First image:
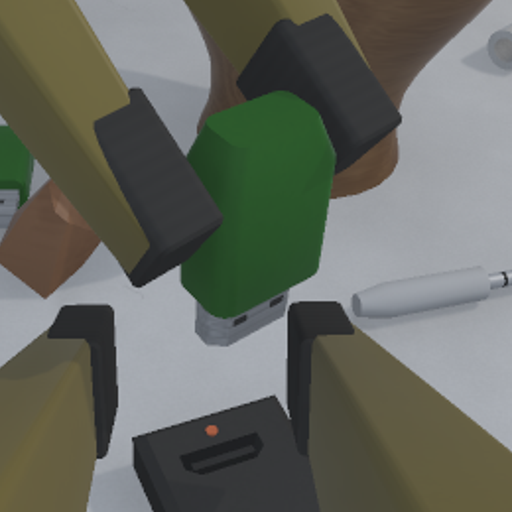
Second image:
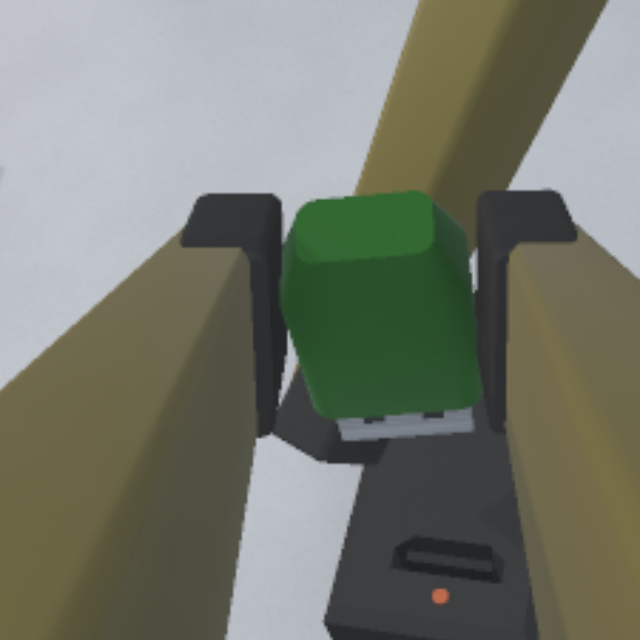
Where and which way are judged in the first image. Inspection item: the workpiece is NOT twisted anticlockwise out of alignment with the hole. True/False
False

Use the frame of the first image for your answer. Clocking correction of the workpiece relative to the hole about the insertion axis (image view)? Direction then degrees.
CW 13 deg

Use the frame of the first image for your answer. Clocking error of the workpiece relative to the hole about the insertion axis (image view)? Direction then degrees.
CCW 13 deg

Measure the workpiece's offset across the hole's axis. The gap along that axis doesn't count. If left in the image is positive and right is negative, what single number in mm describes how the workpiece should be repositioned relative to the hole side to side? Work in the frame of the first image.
+0.6 mm

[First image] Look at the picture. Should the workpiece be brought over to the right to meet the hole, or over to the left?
left

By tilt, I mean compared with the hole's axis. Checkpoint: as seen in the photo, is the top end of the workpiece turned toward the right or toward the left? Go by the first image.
left
